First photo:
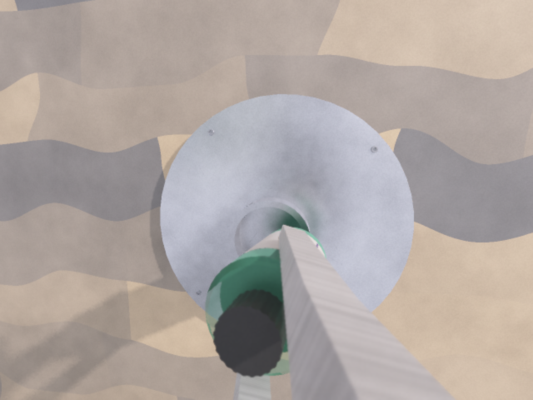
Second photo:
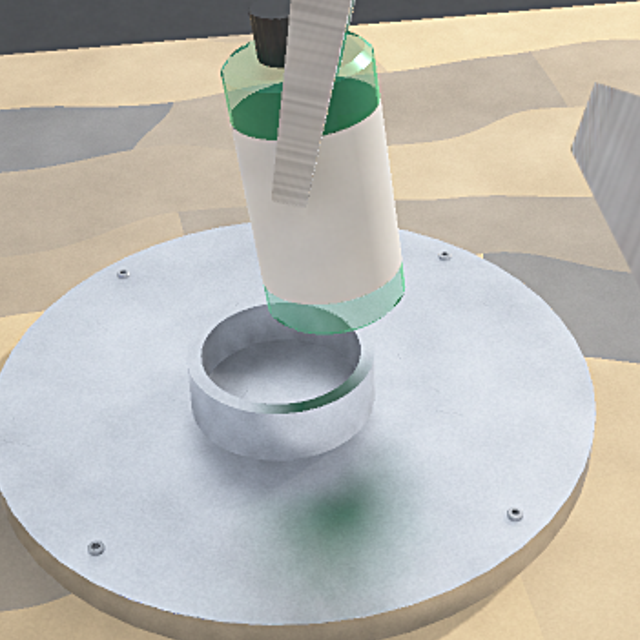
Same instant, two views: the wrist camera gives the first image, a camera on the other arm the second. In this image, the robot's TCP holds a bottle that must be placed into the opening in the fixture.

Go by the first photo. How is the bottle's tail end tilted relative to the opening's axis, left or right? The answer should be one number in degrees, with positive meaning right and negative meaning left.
-7.6
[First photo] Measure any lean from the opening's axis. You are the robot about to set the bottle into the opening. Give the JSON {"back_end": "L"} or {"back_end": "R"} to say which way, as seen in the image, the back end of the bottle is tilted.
{"back_end": "L"}
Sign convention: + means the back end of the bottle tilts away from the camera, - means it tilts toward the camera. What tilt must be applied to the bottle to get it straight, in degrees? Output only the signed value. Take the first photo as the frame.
+4.1
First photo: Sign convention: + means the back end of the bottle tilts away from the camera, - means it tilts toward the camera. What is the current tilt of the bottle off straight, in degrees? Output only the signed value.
-4.1
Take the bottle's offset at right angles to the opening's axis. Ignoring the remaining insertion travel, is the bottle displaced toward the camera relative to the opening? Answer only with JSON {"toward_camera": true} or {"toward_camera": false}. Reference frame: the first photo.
{"toward_camera": false}
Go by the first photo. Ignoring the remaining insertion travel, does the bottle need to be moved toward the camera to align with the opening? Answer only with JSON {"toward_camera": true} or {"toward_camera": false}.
{"toward_camera": true}
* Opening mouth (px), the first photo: [268, 241]
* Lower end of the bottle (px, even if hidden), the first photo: [292, 260]
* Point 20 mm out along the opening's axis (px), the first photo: [264, 252]
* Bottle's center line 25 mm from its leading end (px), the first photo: [284, 274]
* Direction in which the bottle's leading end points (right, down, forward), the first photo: [0.25, -0.06, 0.97]
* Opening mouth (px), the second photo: [281, 350]
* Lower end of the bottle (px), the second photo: [337, 298]
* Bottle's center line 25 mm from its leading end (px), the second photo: [323, 216]
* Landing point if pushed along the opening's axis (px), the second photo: [337, 353]
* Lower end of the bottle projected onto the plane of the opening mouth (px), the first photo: [292, 249]
